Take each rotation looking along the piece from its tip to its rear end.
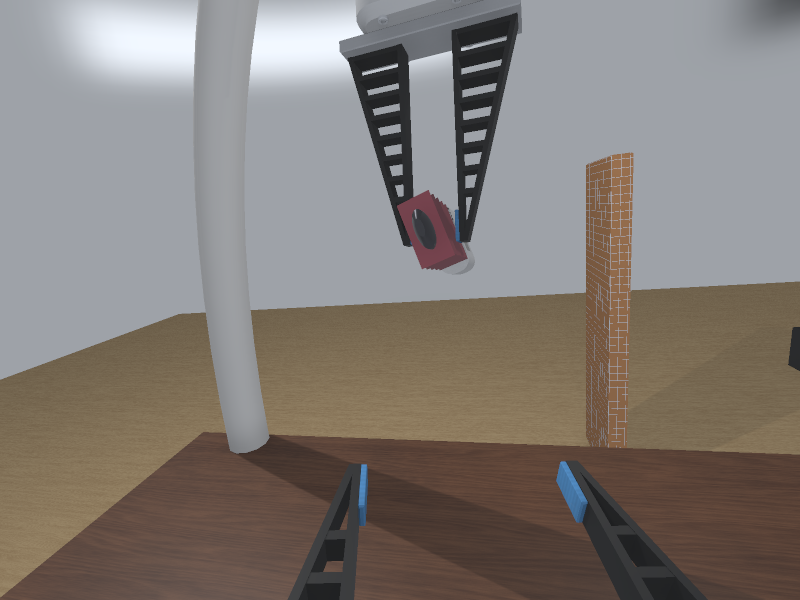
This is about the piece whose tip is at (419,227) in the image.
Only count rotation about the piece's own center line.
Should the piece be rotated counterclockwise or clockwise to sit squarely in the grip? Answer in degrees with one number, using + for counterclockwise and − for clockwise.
-20
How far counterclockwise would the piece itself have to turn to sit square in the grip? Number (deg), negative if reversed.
-20
